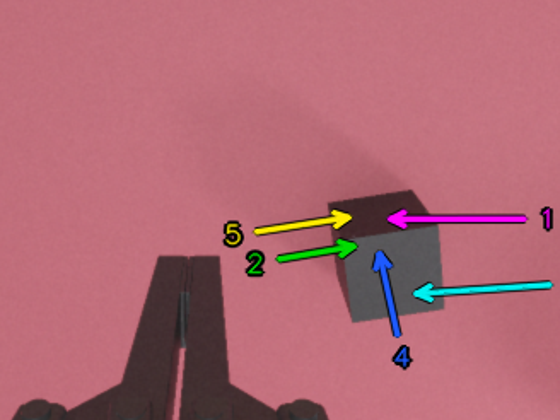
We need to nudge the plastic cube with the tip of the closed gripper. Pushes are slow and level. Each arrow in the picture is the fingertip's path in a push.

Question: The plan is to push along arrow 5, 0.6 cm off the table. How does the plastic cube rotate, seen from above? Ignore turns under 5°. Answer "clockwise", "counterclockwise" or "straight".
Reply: clockwise

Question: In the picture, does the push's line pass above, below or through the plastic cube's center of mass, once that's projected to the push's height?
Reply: Above it

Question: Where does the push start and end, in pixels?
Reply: From (256, 231) to (348, 217)
